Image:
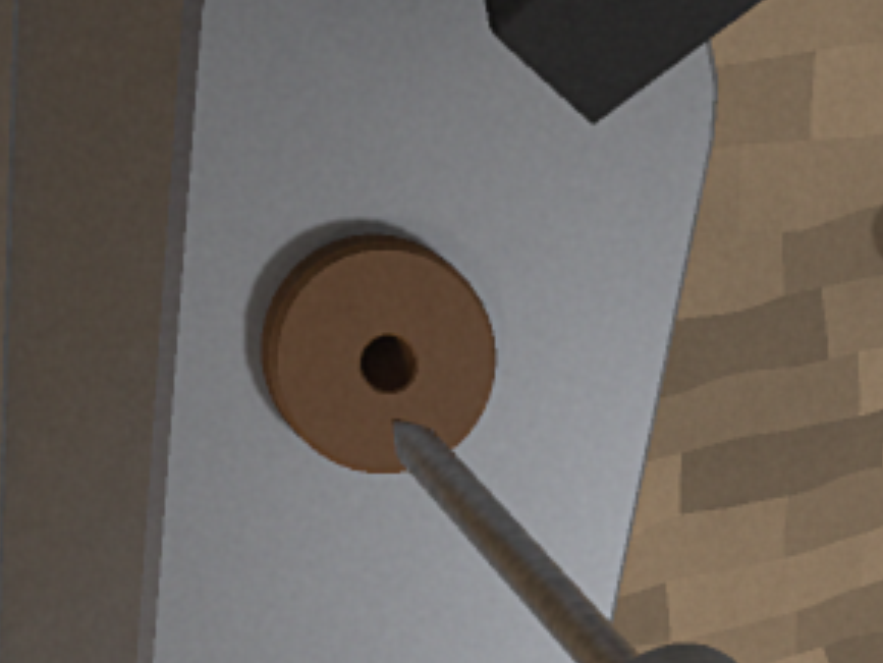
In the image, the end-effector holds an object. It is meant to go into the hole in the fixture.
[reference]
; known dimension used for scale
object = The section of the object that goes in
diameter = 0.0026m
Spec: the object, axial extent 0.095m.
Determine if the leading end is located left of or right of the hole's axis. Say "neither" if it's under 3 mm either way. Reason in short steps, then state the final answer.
Leading end at (395, 421), hole at (389, 364)
Gap along the axis ≈ 18.1 mm
Pushed straight in, it lands at (286, 314)
Its miss has a component of 86.2 px left
Scale that way ≈ 15.41 px/mm
Offset = 86.2 / 15.41 = 5.6 mm
Final answer: Left

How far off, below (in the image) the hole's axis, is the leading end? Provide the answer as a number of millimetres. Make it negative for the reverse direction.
-4.6

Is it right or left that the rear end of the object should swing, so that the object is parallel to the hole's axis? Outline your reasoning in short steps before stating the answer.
Leading end at (395, 421)
20 mm back along its center line: (528, 570)
If it were straight, that would be at (543, 566)
The difference has a component of 15.1 px left
At about 18.88 px/mm, that's 15.1 / 18.88 = 0.8 mm
Its rear end leans asin(0.8 / 20) = 2° that way, so its leading end points right
Final answer: Right
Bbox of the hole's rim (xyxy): [361, 335, 416, 392]
